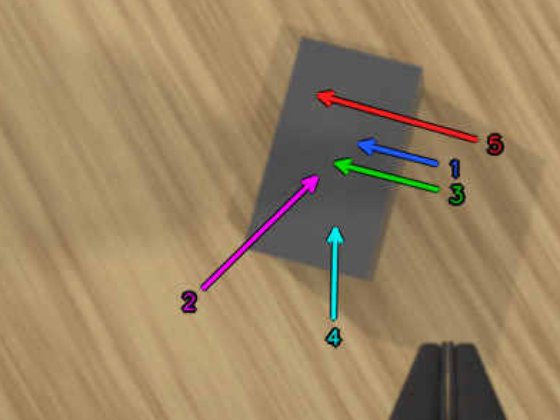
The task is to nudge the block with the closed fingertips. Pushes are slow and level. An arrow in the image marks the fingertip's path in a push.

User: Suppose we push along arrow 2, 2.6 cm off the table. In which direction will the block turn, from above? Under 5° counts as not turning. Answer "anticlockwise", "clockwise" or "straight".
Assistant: straight
